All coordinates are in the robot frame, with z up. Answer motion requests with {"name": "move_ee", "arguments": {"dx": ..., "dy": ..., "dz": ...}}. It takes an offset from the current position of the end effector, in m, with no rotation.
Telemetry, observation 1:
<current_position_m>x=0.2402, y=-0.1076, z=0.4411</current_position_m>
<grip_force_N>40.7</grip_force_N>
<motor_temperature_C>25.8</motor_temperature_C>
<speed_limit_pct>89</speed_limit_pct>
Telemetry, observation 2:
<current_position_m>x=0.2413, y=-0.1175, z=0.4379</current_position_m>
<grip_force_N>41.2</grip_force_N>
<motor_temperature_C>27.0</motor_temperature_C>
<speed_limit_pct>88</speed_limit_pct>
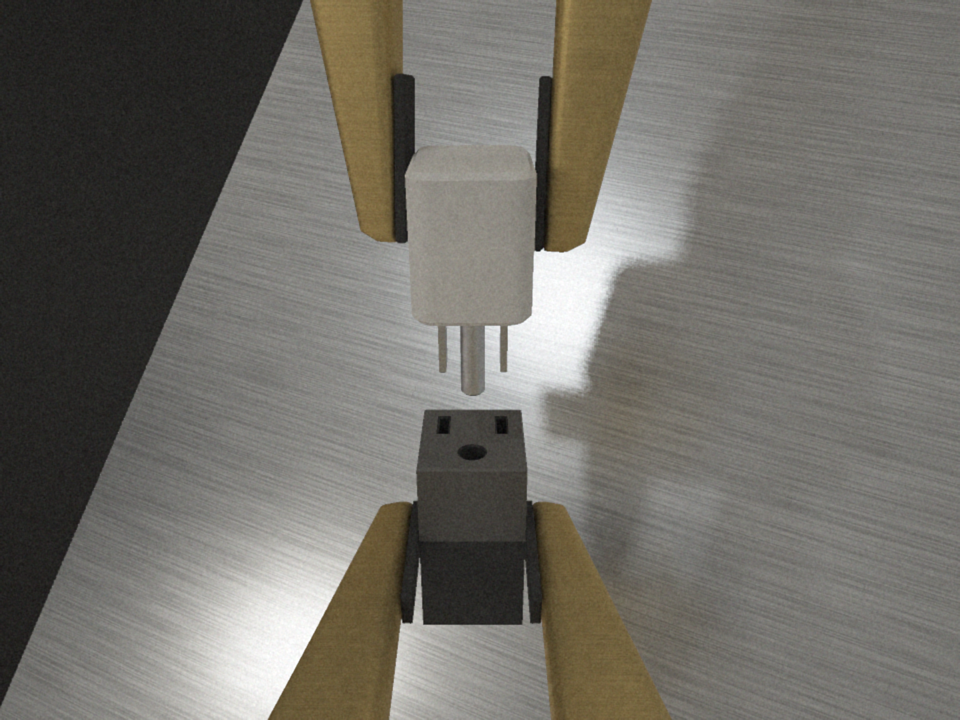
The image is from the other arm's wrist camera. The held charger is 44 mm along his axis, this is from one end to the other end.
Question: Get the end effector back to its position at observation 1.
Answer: {"name": "move_ee", "arguments": {"dx": -0.0011, "dy": 0.0099, "dz": 0.0032}}
